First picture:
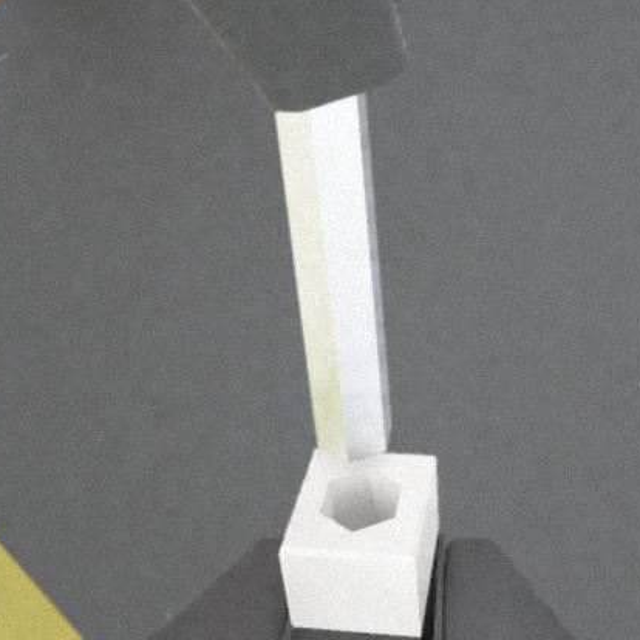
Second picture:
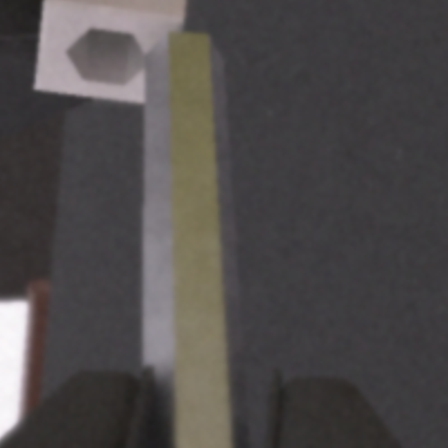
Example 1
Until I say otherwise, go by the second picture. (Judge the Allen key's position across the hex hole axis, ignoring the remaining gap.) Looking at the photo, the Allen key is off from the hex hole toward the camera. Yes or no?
Yes

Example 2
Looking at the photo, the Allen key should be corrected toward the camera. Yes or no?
No

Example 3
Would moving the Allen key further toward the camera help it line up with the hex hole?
No

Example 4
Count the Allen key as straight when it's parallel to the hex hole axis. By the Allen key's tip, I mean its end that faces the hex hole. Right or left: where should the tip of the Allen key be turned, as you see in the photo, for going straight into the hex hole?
right

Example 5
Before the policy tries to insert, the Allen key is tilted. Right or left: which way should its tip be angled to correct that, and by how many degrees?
Right, 4 degrees

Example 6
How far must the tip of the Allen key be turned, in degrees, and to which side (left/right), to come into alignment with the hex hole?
4 degrees, right

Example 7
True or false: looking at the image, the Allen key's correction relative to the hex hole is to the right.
False
